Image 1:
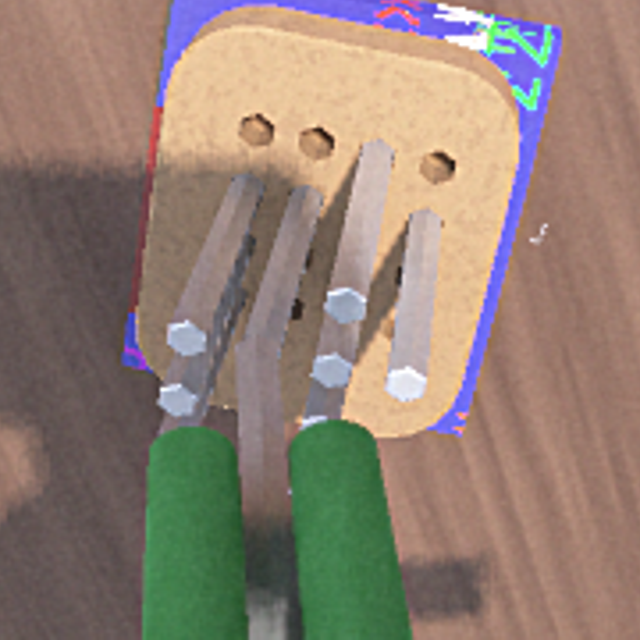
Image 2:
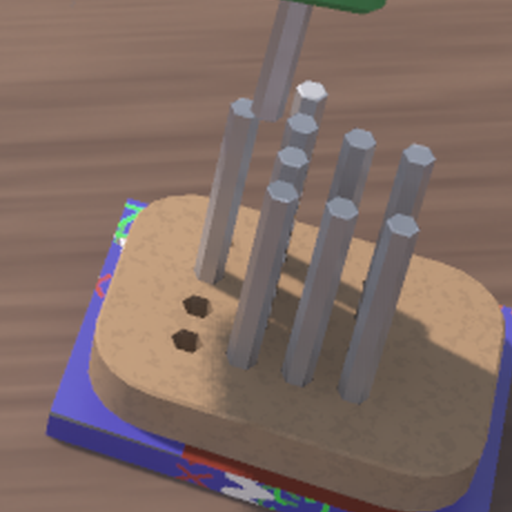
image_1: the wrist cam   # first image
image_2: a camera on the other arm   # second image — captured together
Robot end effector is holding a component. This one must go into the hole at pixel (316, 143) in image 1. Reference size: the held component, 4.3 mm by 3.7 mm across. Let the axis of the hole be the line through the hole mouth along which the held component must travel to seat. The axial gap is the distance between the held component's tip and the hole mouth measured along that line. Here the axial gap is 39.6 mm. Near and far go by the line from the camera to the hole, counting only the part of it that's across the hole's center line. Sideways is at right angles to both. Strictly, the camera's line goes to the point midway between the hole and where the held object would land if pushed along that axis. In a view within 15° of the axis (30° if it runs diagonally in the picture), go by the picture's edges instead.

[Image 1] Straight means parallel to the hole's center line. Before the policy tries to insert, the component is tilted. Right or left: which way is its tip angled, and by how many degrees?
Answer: Left, 12 degrees
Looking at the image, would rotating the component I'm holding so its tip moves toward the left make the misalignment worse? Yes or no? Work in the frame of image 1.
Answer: Yes
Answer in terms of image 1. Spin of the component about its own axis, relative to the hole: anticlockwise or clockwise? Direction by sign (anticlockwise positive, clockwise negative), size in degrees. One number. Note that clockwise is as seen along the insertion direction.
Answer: 11
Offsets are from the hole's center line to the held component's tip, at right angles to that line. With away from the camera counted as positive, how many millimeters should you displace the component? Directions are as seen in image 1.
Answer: -3.1 mm
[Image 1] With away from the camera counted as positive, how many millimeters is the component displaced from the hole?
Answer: 3.1 mm
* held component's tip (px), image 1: (256, 351)
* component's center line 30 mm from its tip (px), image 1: (273, 589)
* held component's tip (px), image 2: (265, 114)
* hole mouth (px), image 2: (198, 306)
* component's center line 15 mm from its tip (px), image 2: (292, 19)
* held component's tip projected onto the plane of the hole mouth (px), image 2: (219, 312)
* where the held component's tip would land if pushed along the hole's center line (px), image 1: (313, 167)
